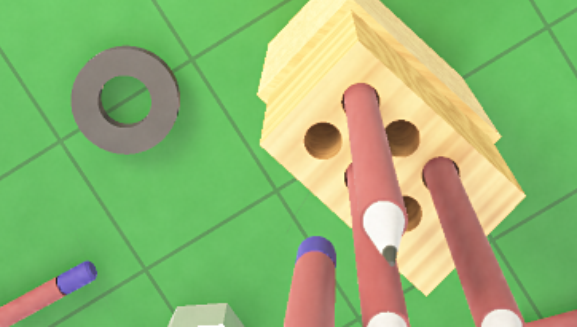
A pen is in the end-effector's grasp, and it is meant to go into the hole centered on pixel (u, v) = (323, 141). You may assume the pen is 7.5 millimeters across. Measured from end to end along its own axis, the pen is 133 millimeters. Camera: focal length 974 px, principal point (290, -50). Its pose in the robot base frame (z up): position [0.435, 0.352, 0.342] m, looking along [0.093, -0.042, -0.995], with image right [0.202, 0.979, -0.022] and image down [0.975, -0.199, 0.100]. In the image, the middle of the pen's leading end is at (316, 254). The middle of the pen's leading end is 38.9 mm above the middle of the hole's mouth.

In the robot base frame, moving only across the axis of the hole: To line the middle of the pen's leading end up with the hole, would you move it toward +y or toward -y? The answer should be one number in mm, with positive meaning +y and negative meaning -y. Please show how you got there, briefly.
Move to the right ≈ 1.9 mm, along [0.18, 0.98, 0.00]
Move further from the camera ≈ -10.7 mm, along [0.98, -0.18, 0.00]
y: 1.9 × 0.98 + -10.7 × -0.18 = 3.8 mm
Answer: 3.8
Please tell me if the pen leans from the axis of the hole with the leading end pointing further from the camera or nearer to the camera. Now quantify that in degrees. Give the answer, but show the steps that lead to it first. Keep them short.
If it were straight, the pen would be seen about 23° from end-on
It's seen about 13° from end-on
Its back end leans 23 - 13 = 10° nearer to the camera, so its leading end points further from the camera
Answer: further, 10°
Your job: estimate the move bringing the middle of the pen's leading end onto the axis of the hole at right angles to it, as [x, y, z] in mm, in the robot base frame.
[-10.2, 3.8, 0.0]
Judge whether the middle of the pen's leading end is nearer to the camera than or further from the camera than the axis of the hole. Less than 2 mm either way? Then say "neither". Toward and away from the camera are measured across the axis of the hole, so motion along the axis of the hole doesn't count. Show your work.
Leading end at (316, 254), hole at (323, 141)
Gap along the axis ≈ 38.9 mm
Pushed straight in, it lands at (316, 186)
Its miss has a component of 44.9 px further from the camera
Scale that way ≈ 4.18 px/mm
Offset = 44.9 / 4.18 = 10.7 mm
Answer: further
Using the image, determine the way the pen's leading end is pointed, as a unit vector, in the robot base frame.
[0.17, 0.00, -0.99]
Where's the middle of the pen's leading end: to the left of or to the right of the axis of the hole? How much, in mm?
left, 1.9 mm
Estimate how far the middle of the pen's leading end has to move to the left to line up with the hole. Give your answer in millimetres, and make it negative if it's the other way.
-1.9
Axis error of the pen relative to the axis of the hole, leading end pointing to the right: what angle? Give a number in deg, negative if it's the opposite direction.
1
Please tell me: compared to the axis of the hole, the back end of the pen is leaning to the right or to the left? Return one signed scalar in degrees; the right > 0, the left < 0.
-1
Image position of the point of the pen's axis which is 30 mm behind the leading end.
(312, 298)
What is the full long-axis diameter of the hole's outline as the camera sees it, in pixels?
39 px
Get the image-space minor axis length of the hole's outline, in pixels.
37 px
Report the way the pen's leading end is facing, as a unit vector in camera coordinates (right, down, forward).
[0.05, 0.07, 1.00]
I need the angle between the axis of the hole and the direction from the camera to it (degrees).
17°
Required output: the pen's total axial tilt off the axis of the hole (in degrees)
10°
